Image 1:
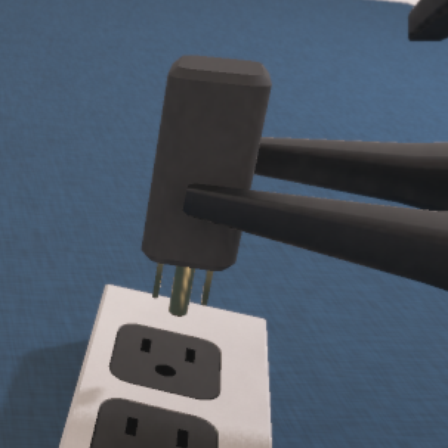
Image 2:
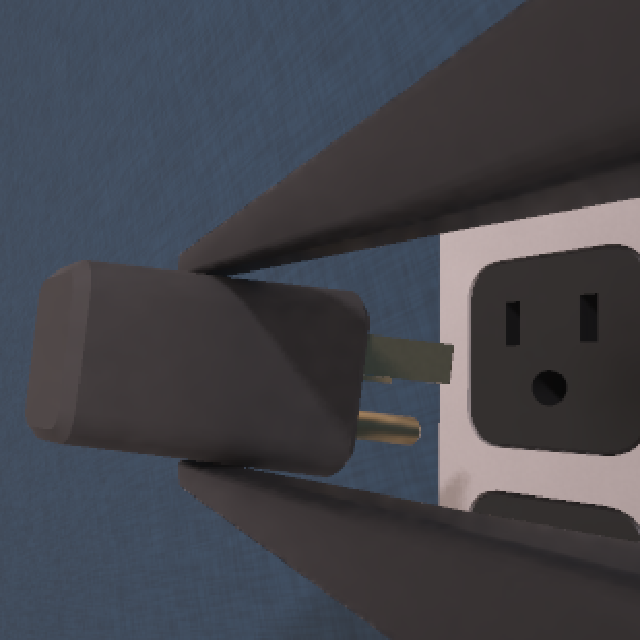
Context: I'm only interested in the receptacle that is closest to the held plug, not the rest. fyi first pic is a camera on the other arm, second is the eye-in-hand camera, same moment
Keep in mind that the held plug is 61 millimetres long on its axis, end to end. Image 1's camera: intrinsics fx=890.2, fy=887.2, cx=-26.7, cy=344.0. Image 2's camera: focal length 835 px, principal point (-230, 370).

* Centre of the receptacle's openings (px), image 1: (166, 359)
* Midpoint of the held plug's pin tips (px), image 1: (178, 305)
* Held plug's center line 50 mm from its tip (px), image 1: (213, 111)
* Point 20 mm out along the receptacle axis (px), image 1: (184, 298)
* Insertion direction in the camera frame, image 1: [-0.12, 0.84, 0.54]
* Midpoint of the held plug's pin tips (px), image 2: (416, 396)
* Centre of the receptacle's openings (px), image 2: (548, 352)
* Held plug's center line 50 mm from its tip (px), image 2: (112, 359)
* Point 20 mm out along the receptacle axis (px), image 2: (432, 349)
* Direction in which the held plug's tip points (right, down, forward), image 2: [0.99, 0.12, -0.03]
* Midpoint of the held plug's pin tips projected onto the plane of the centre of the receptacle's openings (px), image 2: (540, 398)
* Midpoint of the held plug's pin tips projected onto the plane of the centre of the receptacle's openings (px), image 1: (159, 372)
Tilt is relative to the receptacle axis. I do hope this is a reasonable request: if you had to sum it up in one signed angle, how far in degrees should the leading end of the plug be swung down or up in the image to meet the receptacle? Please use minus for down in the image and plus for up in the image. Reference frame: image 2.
+6°
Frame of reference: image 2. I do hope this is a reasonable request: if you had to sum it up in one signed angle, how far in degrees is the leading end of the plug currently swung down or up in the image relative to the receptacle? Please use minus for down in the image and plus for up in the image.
-6°
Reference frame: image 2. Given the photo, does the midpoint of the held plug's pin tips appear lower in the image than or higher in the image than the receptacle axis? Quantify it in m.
Lower, 0.0077 m
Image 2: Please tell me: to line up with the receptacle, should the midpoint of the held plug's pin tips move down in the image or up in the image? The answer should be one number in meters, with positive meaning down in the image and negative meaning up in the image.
-0.0077
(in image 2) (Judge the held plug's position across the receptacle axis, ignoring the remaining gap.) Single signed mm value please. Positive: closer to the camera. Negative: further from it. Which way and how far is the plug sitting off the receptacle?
-1.2
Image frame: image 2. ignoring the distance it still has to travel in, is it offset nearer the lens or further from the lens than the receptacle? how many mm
further from the lens, 1.2 mm
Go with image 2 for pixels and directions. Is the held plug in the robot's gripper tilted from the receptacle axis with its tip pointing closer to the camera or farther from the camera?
Closer
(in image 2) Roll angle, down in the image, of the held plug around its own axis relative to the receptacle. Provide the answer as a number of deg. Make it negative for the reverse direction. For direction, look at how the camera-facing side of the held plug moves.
1
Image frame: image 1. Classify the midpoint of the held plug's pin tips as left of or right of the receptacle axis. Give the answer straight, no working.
Left
